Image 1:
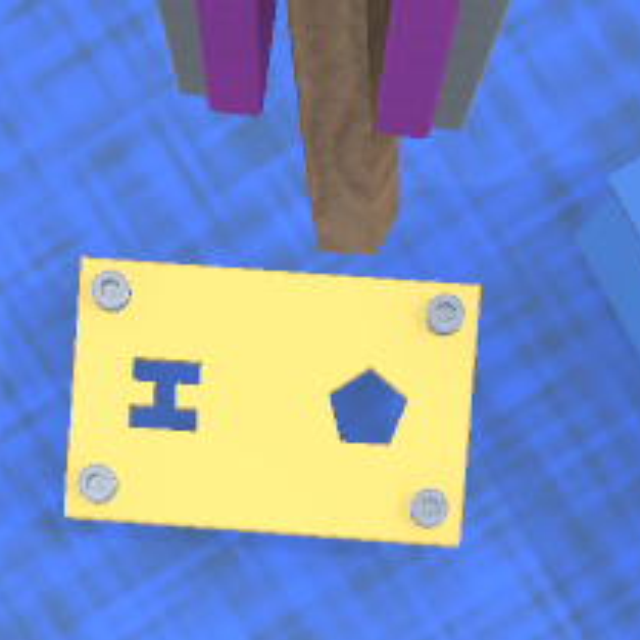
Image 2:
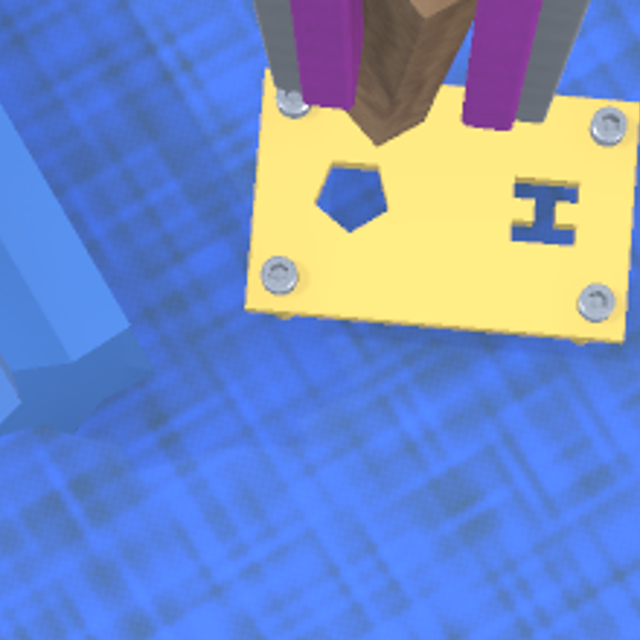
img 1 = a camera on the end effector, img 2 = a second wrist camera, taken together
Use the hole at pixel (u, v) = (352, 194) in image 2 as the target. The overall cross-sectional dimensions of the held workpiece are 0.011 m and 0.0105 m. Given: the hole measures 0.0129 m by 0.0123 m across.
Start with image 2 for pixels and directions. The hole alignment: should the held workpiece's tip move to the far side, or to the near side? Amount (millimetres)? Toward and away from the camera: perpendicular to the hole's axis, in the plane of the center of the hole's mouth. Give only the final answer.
far side, 10.7 mm
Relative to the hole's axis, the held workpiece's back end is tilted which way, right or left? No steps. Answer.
right
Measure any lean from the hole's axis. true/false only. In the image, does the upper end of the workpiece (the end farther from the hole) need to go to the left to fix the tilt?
true
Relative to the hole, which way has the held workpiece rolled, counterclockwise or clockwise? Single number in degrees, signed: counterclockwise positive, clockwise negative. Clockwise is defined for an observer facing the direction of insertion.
-3
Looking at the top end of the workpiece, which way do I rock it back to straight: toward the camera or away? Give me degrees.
Away from the camera, 17°
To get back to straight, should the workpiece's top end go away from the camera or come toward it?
Away
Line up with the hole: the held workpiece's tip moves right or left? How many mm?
left, 4.3 mm
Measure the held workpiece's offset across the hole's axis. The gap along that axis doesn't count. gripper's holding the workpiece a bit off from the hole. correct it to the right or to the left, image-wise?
to the left
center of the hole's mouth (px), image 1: [367, 409]
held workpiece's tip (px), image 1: [352, 220]
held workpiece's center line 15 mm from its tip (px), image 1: [345, 117]
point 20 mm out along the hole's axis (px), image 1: [375, 369]
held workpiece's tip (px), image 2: [383, 97]
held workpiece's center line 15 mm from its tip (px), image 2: [398, 53]
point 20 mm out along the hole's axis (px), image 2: [352, 121]
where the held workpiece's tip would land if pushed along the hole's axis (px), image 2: [376, 257]
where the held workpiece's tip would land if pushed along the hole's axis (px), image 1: [342, 341]
